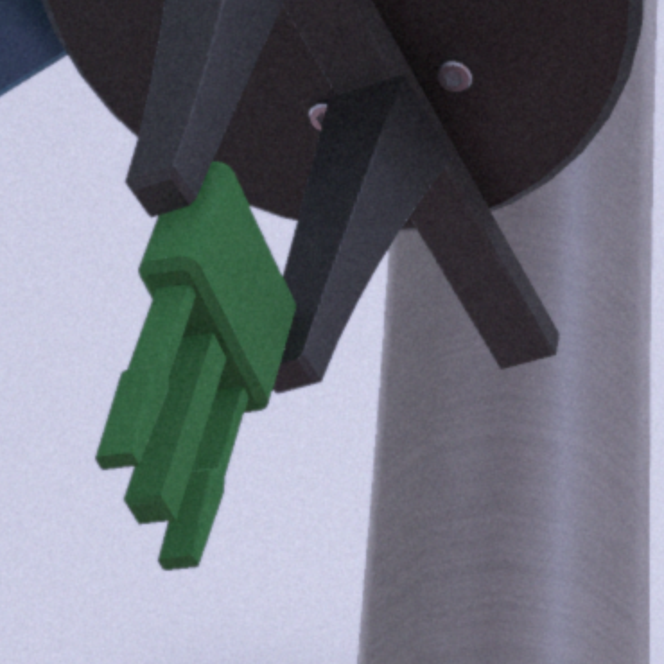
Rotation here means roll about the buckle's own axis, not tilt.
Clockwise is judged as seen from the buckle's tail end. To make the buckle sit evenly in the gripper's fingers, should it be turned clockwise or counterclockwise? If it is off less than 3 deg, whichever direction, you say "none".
Clockwise
